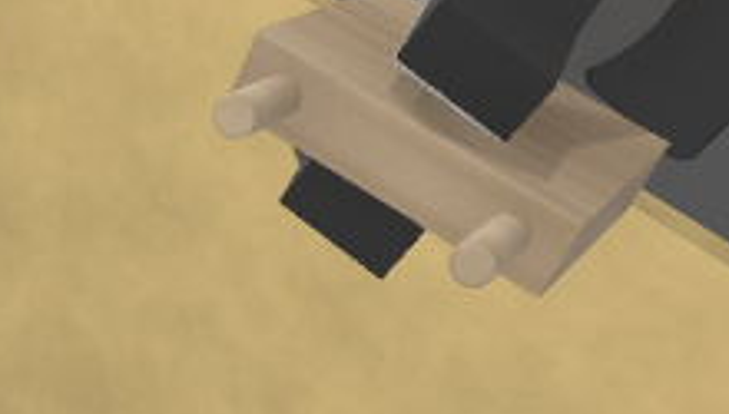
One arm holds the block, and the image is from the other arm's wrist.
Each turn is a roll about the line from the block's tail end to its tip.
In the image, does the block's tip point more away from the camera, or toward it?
Toward

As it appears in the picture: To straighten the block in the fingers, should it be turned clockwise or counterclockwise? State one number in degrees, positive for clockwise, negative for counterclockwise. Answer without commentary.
12
